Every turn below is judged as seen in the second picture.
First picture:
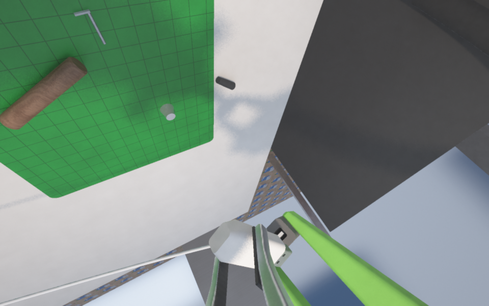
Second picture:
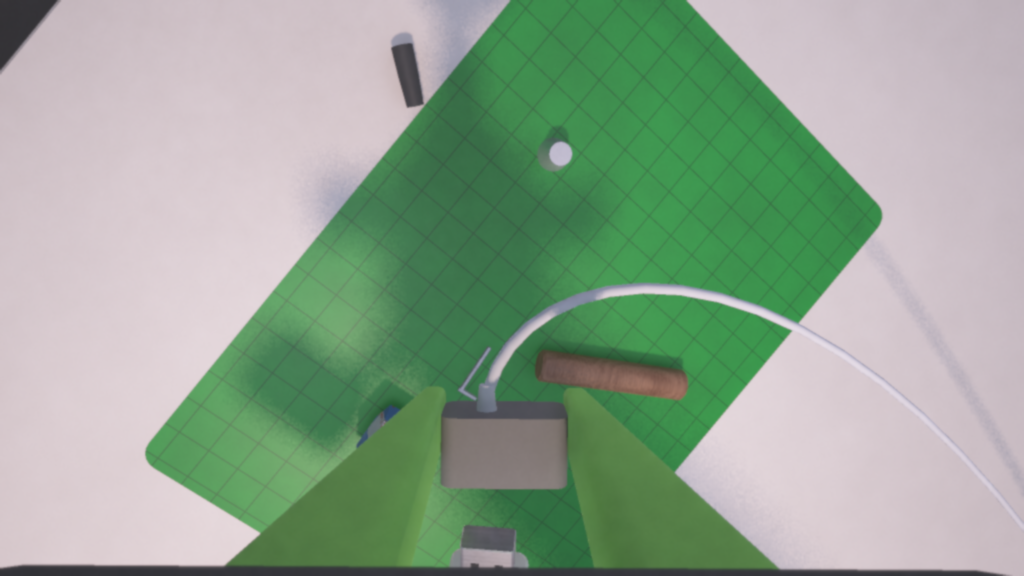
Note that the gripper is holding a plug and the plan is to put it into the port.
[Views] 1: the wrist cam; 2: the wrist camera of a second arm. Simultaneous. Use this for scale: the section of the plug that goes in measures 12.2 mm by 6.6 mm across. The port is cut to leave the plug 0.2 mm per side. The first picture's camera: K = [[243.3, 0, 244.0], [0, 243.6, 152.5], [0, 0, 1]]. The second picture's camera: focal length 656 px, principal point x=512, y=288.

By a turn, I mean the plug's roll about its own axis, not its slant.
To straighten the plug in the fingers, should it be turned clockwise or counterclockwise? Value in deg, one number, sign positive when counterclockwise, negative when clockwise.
13
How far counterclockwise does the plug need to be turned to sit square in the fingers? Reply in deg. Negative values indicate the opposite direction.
13
